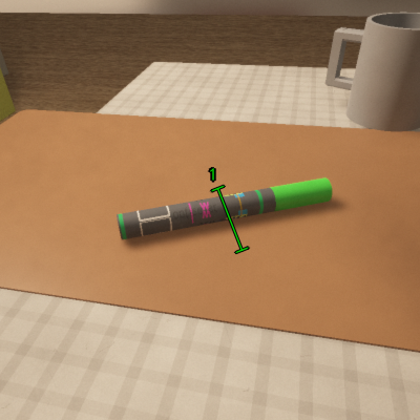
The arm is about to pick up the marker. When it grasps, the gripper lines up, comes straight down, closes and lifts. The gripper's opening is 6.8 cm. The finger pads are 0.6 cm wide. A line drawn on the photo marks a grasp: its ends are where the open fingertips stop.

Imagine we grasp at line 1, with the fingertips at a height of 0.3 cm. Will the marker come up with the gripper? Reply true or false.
true
